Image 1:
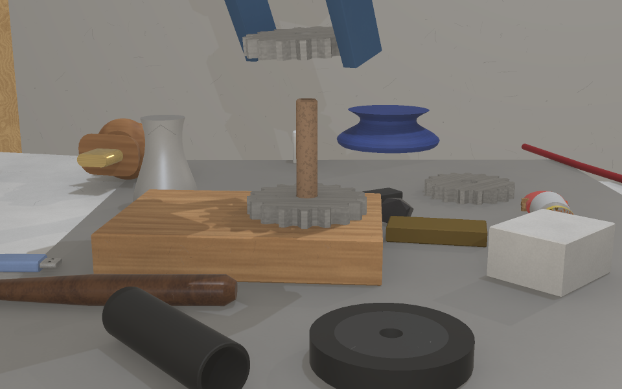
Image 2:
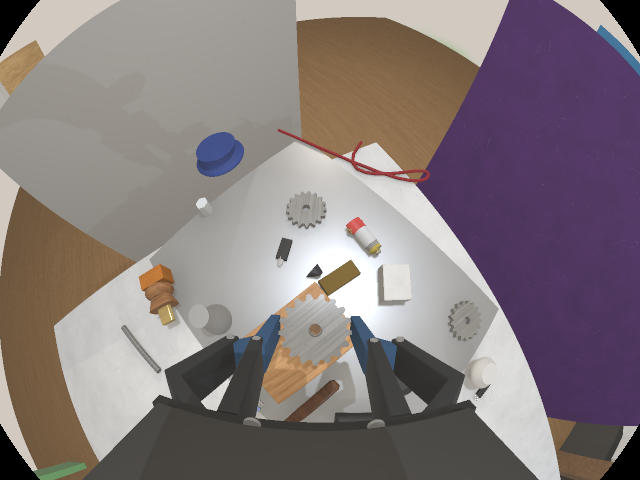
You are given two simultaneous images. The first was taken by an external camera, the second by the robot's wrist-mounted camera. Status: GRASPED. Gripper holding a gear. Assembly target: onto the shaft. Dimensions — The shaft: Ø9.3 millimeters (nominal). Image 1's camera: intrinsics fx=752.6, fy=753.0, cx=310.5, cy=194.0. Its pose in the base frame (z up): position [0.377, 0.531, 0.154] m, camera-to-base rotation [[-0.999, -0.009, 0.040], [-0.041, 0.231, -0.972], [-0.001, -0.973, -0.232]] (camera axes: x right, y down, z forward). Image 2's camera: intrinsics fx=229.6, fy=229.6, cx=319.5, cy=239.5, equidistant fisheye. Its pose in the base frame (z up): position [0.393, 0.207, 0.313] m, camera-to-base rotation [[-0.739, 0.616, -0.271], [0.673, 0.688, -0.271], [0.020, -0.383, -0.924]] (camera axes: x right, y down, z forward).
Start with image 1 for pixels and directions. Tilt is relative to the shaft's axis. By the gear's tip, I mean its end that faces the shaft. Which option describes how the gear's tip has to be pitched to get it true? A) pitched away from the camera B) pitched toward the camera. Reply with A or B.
B
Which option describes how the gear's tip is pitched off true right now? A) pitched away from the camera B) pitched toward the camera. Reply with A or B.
A
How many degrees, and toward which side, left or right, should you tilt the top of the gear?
3 degrees, right
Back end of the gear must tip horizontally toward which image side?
Right
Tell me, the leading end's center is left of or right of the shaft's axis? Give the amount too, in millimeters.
0 mm
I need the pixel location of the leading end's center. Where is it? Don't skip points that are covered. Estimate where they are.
(306, 51)
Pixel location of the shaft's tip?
(306, 99)
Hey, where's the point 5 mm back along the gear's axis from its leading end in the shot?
(305, 39)
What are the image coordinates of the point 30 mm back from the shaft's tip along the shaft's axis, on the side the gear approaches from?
(306, 27)
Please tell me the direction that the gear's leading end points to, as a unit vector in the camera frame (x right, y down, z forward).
[0.06, 0.95, 0.31]
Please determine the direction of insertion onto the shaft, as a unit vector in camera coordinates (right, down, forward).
[0.00, 0.97, 0.23]
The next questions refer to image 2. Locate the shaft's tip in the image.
(315, 329)
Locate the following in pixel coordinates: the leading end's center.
(315, 329)
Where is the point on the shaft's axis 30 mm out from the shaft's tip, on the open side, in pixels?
(315, 329)
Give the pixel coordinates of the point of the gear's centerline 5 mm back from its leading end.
(315, 330)
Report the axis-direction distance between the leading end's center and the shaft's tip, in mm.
20
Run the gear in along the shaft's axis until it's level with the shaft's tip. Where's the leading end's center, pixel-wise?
(315, 329)
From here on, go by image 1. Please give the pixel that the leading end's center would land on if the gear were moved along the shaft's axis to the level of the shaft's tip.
(306, 99)
